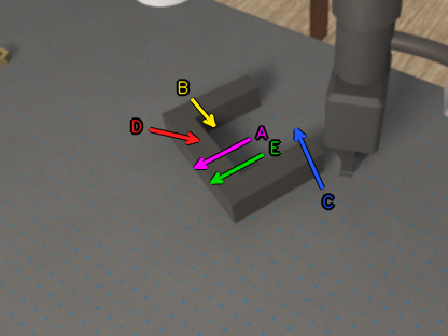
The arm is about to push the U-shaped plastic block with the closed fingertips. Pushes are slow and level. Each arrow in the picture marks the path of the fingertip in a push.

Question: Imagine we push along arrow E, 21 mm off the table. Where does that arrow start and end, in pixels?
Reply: From (262, 155) to (212, 181)

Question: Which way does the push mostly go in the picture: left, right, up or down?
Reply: left

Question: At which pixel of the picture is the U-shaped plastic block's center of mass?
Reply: (231, 147)

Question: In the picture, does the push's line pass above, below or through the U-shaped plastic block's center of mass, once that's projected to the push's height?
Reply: Below it

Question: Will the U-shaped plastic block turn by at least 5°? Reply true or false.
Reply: true
